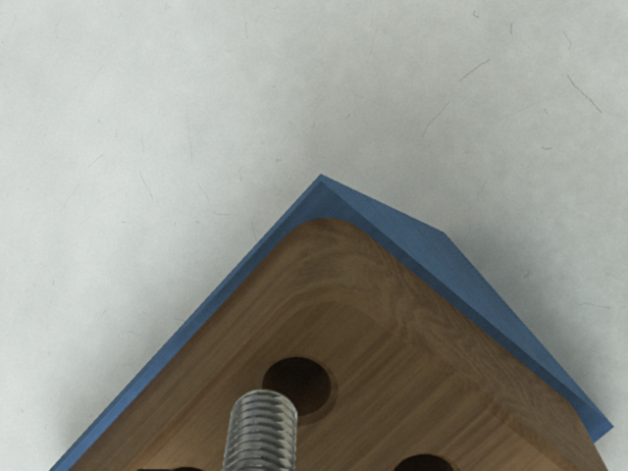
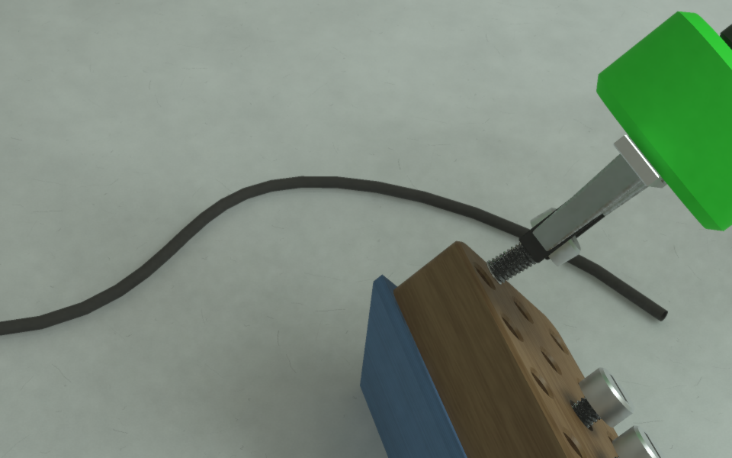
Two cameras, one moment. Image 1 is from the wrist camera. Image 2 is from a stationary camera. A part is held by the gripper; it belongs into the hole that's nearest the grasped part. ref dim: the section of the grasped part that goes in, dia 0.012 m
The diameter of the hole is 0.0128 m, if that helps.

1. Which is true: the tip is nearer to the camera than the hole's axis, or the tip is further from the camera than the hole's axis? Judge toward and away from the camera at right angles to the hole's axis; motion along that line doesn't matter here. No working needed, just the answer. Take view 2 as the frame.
Nearer

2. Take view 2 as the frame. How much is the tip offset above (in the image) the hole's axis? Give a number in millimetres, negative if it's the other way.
-1.4

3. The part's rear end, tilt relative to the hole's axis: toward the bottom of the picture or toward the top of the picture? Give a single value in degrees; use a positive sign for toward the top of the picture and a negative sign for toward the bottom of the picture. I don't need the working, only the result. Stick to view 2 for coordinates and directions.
-7

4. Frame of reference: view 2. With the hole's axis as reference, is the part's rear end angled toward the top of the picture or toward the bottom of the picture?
Down
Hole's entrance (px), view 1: (296, 391)
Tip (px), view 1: (264, 413)
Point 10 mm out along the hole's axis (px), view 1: (294, 423)
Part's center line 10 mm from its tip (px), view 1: (260, 454)
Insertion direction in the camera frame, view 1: [0.00, -0.37, 0.93]
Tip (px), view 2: (493, 273)
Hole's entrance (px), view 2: (484, 275)
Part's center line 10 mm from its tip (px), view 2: (513, 261)
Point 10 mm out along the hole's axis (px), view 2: (502, 261)
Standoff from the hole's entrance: 4.7 mm
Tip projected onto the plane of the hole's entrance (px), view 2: (484, 279)
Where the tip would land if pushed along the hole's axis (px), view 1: (266, 398)

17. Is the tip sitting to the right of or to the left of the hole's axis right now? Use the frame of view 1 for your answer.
Left
